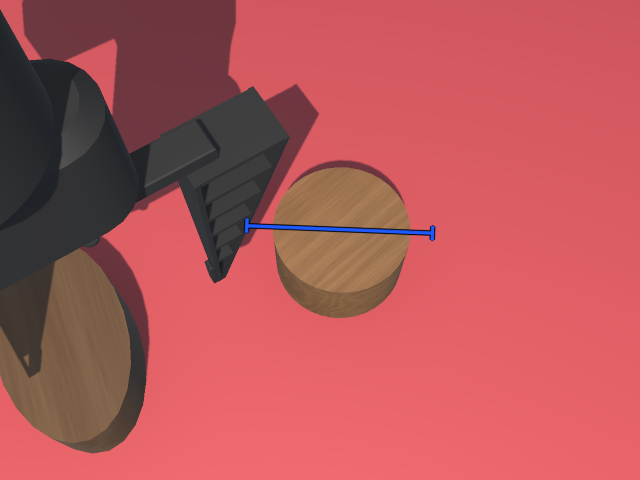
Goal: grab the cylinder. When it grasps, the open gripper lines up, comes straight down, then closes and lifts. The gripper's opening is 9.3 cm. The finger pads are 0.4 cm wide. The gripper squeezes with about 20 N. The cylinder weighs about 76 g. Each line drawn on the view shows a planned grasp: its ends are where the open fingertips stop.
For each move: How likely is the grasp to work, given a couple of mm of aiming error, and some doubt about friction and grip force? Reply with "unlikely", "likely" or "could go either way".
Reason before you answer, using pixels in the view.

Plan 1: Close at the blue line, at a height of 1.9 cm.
Open fingertips: [246, 225] and [432, 233]
Way in: clear.
The fingers overlap it by 1.9 cm from their tips.
Width at the pads: 6.3 cm
Once gripped, the pads press on it about 10° from head-on.
Weight: about 76 g
Center of mass: [340, 243], 0.8 cm horizontally from the middle of where it's gripped
The pads can hold that.
Answer: likely
